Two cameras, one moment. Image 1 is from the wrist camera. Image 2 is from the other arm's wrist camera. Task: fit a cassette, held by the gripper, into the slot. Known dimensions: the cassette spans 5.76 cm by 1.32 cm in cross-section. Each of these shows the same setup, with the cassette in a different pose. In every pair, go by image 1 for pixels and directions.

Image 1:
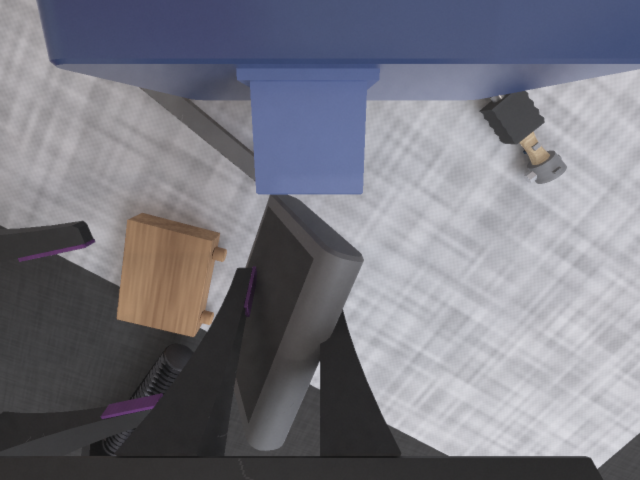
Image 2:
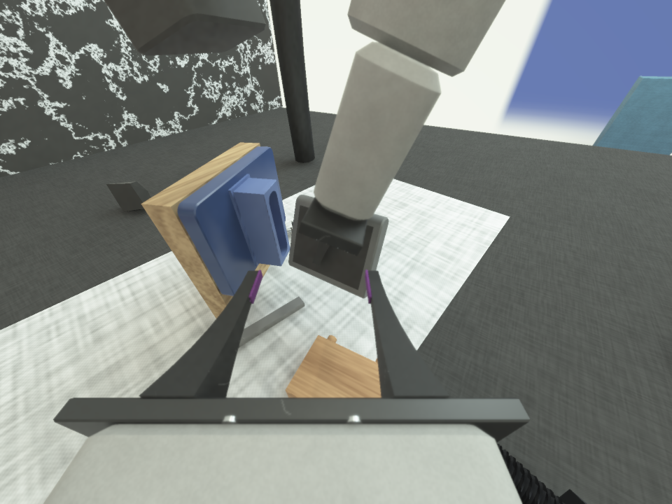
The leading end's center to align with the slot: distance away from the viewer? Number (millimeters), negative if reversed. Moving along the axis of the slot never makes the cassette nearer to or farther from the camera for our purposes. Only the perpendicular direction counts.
-3
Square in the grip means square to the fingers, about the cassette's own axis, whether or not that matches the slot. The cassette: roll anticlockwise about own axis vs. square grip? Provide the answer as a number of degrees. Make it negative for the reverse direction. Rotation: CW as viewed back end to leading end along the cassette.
-25
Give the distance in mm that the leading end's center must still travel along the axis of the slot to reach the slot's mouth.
14 mm

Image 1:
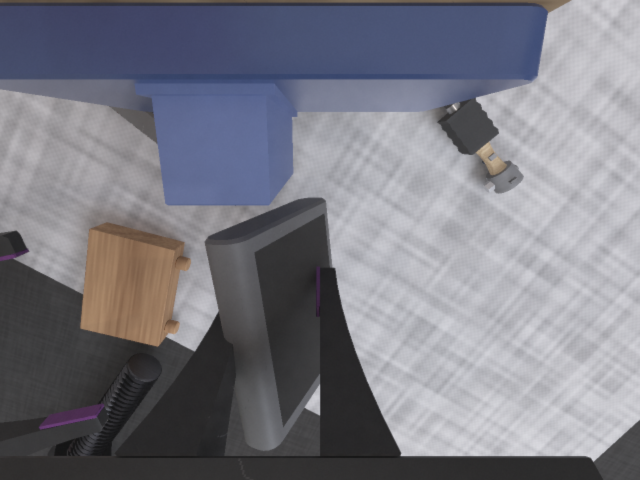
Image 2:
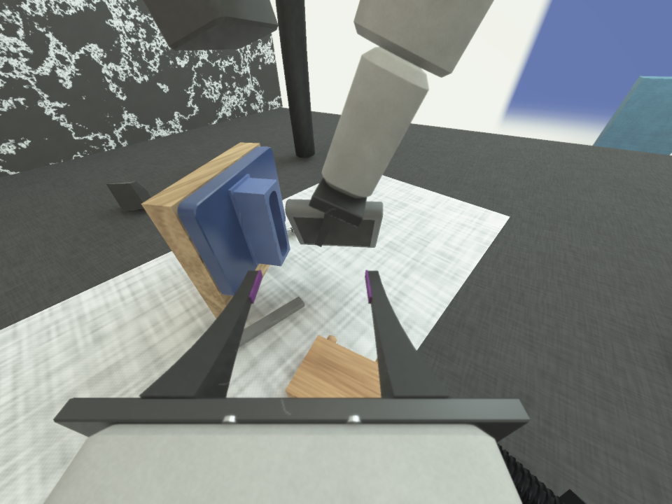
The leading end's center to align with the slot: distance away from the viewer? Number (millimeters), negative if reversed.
-1
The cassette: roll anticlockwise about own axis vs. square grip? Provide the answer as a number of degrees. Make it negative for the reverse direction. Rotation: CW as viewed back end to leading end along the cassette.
+25
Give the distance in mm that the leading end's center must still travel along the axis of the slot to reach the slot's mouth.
10 mm

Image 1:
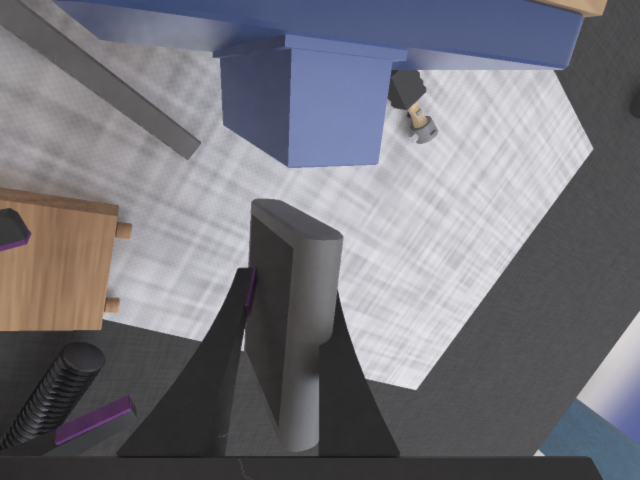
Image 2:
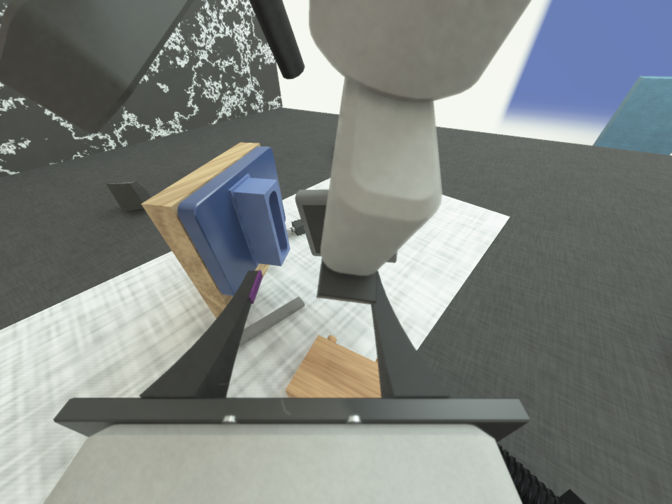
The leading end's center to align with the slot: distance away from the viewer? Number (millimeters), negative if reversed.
+1
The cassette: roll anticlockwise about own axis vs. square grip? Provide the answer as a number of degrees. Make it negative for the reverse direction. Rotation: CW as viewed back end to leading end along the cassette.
-25
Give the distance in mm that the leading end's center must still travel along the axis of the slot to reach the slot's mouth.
22 mm

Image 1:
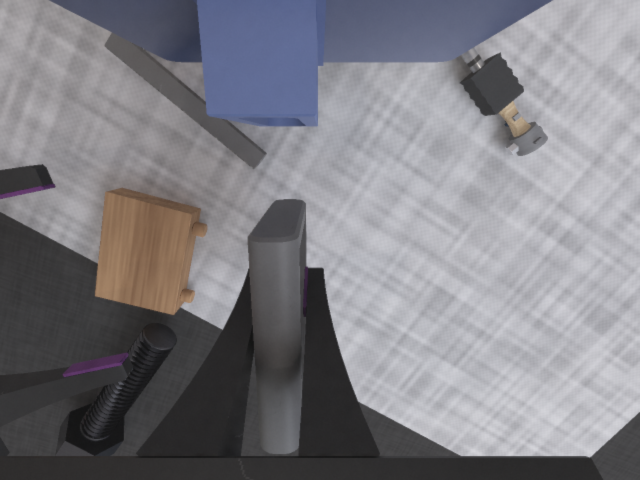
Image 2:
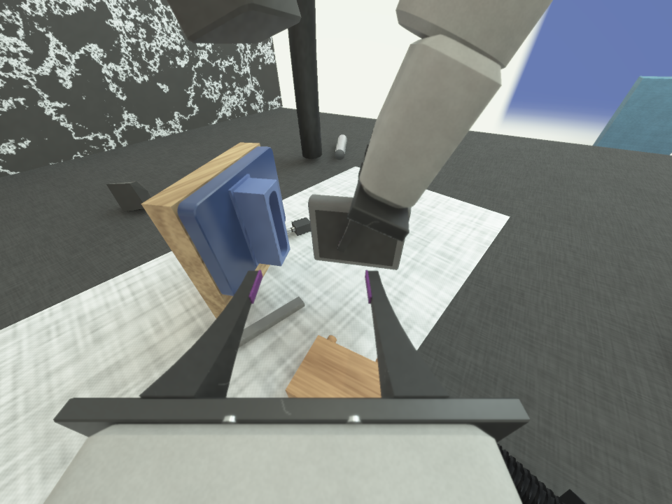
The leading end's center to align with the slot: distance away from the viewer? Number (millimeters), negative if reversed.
0
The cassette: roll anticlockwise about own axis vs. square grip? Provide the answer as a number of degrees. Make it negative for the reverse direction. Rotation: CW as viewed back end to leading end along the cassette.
0
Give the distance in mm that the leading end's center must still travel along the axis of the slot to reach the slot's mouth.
28 mm
